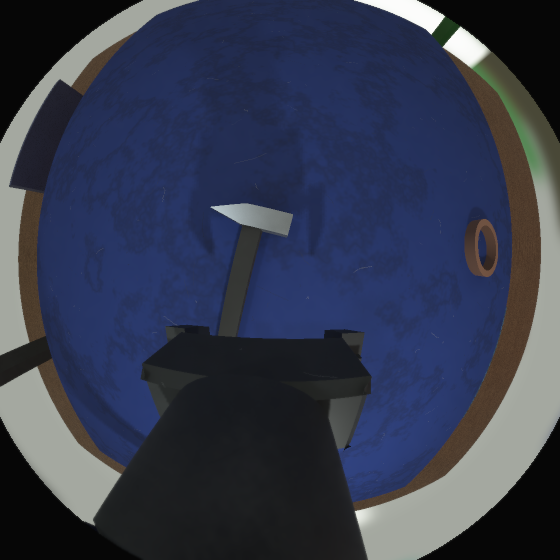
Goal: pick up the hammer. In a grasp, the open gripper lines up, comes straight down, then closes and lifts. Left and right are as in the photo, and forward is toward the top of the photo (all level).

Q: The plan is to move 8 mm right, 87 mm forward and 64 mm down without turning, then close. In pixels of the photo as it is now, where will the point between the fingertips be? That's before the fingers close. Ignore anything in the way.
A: (276, 233)

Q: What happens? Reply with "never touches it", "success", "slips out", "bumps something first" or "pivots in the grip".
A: success
